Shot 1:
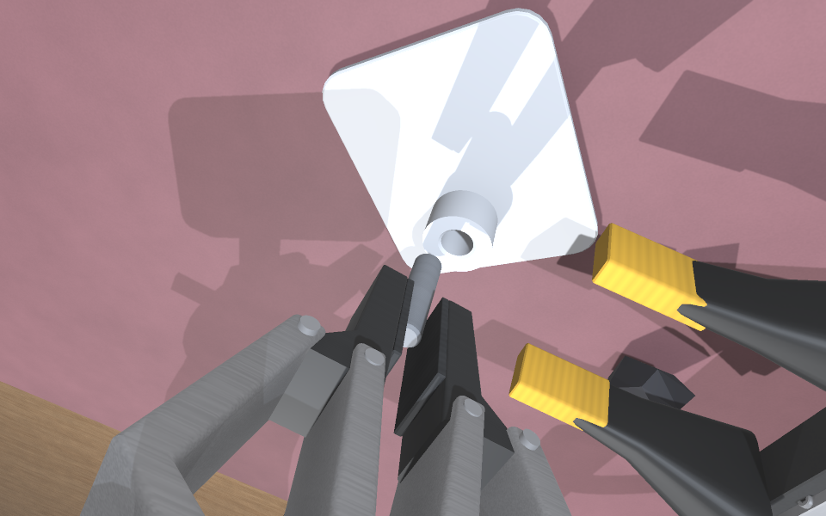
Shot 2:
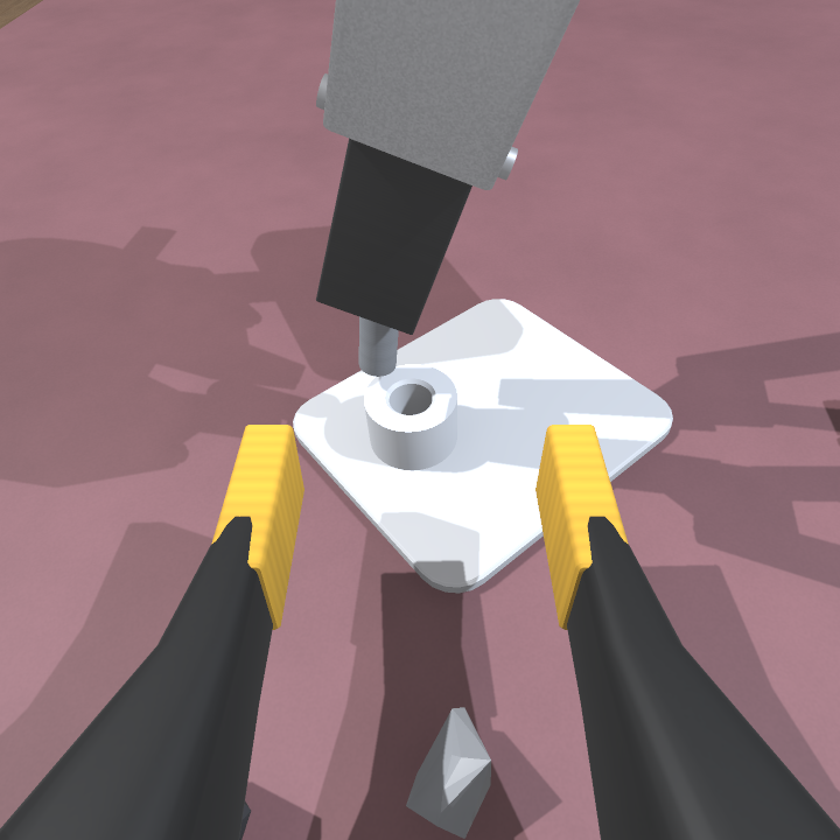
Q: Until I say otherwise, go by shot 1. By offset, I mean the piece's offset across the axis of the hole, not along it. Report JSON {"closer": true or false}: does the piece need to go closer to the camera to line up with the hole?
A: {"closer": true}
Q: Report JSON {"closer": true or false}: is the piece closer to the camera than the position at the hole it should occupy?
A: {"closer": false}
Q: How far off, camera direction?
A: 7.8 mm too far from the camera.
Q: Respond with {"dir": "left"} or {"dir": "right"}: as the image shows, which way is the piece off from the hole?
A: {"dir": "left"}
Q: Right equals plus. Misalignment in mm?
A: -7.3 mm
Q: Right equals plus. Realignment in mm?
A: 7.3 mm
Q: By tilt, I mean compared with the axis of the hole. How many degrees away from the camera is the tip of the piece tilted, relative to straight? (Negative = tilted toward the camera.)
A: 7°
